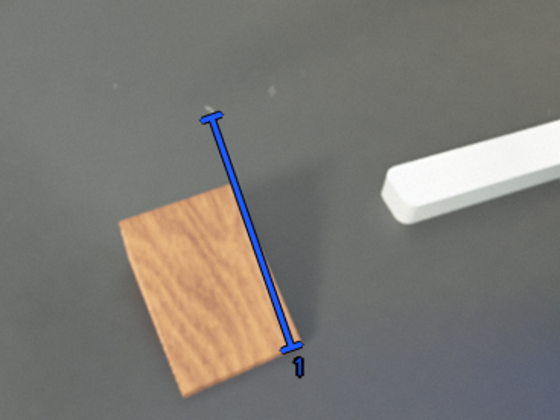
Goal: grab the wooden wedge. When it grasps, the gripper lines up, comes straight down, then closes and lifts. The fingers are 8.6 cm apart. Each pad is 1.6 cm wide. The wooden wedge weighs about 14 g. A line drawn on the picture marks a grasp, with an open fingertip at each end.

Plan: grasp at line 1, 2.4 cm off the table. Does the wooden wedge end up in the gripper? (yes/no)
no
